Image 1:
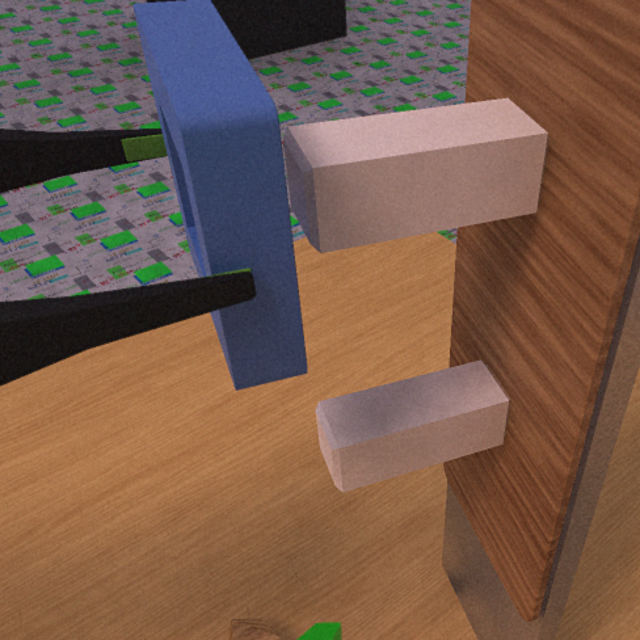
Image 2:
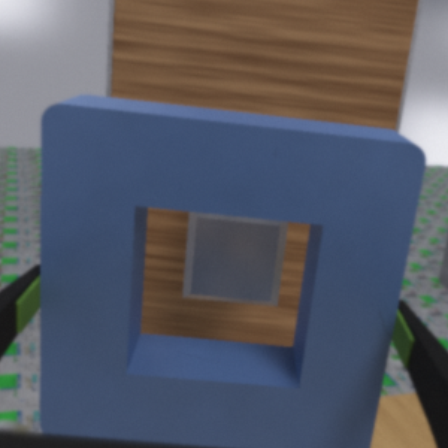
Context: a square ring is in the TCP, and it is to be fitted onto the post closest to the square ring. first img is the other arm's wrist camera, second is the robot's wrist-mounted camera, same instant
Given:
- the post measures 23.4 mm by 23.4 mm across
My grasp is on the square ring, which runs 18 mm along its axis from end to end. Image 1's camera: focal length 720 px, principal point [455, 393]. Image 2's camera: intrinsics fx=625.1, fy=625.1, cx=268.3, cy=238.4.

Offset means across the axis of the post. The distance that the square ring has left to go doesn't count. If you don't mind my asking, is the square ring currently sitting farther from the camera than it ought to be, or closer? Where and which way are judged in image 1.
farther
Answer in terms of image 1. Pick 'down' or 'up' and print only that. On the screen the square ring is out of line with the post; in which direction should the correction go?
down
